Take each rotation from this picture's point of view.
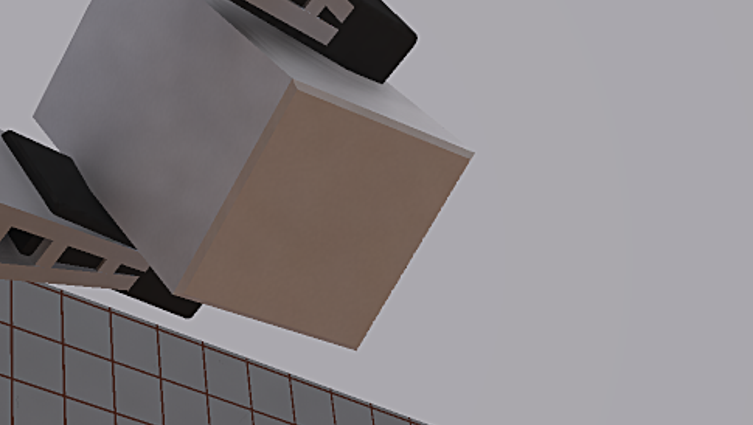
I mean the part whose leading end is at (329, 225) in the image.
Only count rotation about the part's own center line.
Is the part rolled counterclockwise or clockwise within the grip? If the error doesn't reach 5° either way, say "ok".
counterclockwise

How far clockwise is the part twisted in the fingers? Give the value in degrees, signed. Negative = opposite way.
-8
